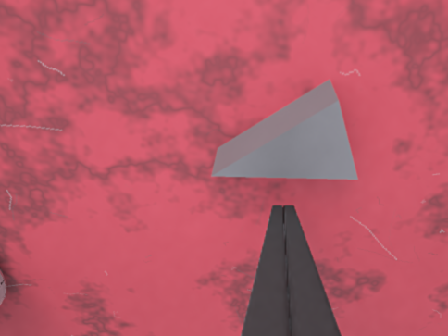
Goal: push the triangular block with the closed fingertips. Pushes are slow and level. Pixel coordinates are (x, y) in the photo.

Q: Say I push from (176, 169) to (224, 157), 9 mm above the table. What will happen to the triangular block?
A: It slides along with almost no turn.
